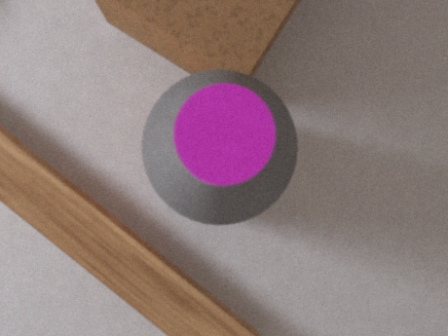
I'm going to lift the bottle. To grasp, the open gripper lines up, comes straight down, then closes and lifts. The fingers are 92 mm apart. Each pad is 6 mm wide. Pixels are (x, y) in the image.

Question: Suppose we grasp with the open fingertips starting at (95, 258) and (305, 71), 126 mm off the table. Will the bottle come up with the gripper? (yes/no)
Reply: yes
